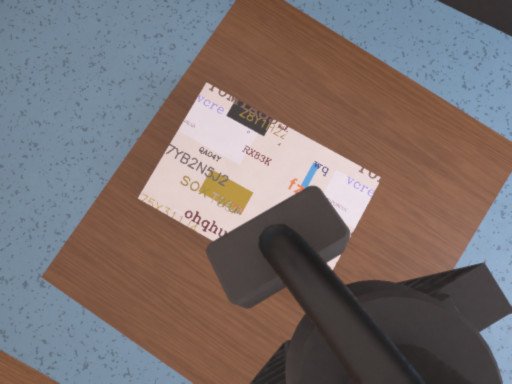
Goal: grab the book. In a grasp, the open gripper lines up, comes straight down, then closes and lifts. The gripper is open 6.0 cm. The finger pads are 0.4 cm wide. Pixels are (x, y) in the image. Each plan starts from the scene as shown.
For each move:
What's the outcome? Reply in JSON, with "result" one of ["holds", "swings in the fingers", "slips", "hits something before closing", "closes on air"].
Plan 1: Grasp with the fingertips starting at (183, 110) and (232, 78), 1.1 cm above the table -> {"result": "slips"}
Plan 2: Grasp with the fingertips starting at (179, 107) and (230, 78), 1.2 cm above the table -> {"result": "slips"}
